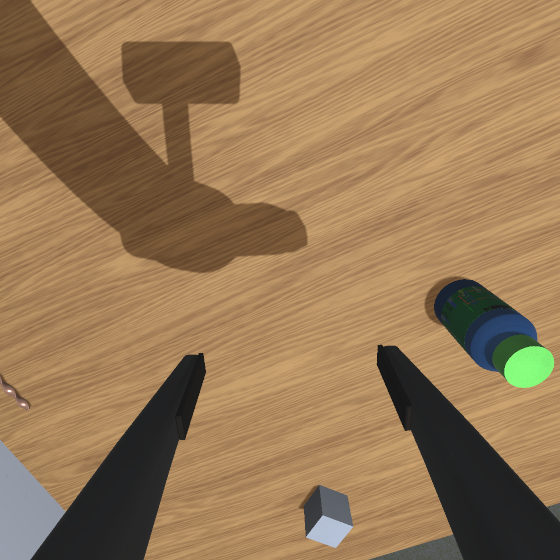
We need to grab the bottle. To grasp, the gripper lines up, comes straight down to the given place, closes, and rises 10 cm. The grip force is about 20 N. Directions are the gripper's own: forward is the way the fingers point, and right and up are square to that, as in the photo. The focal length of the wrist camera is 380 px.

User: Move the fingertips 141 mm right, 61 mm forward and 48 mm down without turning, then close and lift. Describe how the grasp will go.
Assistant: It's held firmly, and lifts cleanly.
